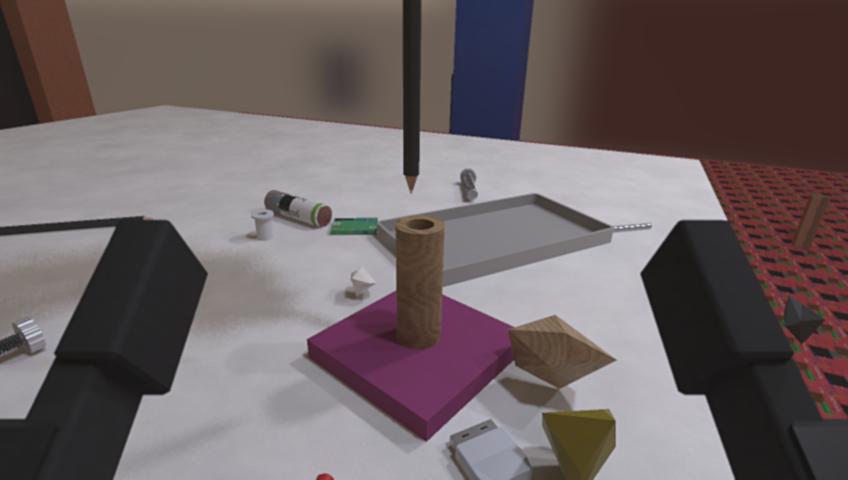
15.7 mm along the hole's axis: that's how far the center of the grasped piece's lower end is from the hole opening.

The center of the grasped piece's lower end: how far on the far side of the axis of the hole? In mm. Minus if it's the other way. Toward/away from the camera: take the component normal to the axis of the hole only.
-0.8

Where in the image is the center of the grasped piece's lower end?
[411, 193]

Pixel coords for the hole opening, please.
[420, 224]

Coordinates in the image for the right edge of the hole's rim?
[434, 224]

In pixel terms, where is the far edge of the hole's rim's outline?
[420, 218]

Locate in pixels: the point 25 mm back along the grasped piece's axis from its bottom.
[411, 140]

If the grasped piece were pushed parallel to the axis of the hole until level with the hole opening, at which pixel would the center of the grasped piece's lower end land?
[411, 224]
